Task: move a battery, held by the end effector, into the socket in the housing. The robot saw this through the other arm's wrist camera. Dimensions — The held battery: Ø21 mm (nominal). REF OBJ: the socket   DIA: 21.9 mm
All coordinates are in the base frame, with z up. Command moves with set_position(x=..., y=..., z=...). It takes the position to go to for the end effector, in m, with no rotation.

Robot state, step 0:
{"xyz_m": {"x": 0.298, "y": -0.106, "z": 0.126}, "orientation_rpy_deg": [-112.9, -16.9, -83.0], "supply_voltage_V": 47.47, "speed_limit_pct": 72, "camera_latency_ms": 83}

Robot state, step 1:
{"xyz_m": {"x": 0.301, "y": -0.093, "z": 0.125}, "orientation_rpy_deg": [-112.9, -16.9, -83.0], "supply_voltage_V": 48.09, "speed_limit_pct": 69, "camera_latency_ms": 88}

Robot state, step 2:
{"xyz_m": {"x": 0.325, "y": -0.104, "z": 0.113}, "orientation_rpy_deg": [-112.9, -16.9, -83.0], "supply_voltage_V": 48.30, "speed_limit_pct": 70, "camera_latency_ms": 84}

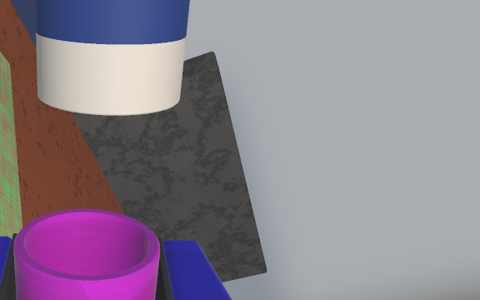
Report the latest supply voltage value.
48.30 V

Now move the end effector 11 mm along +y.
set_position(x=0.325, y=-0.093, z=0.113)
